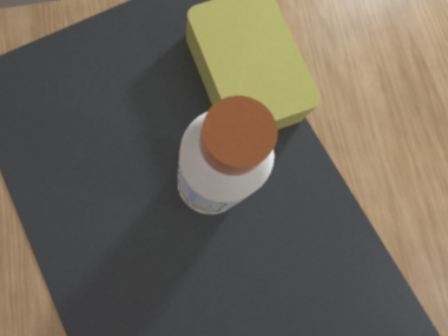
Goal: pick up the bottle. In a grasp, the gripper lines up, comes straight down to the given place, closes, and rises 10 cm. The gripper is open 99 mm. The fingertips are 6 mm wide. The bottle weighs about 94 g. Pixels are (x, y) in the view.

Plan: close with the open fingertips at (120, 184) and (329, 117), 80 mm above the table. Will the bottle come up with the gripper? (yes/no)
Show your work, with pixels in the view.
Way in: clear.
The fingers overlap it by 27 mm from their tips.
Width at the pads: 37 mm
Once gripped, the pads press on it about 30° from head-on.
Weight: about 94 g
Center of mass: (219, 165), 0 mm horizontally from the middle of where it's gripped
The pads can hold that.
Answer: yes
